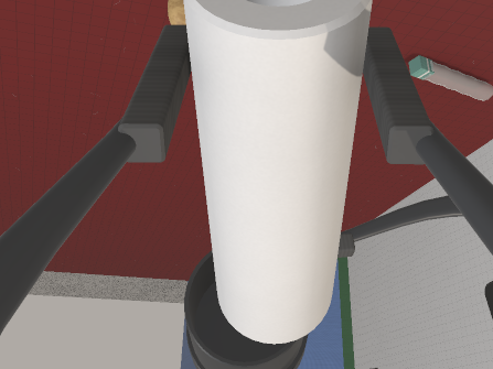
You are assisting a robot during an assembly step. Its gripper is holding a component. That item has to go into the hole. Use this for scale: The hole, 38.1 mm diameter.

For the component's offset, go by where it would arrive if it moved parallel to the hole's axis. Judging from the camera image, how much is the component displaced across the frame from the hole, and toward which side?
9 mm toward the right
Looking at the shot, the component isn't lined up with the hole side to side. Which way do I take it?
Left
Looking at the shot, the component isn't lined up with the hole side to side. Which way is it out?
Right
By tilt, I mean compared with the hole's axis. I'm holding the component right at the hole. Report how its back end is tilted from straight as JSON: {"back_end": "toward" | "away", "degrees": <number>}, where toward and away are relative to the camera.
{"back_end": "away", "degrees": 8}
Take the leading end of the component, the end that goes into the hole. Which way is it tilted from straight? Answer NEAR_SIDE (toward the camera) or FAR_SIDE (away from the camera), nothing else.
NEAR_SIDE
